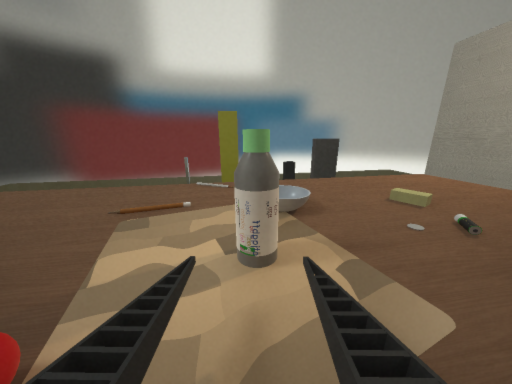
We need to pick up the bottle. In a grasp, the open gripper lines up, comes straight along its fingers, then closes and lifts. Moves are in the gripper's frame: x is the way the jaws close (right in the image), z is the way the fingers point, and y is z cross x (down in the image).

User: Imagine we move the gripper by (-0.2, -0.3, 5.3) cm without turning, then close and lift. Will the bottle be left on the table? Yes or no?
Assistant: Yes

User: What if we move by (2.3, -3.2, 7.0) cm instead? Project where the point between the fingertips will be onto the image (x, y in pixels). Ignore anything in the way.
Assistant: (273, 192)

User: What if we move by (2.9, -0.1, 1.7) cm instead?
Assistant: (284, 245)

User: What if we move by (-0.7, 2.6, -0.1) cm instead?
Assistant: (240, 289)

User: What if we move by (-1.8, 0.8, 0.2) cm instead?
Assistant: (226, 266)
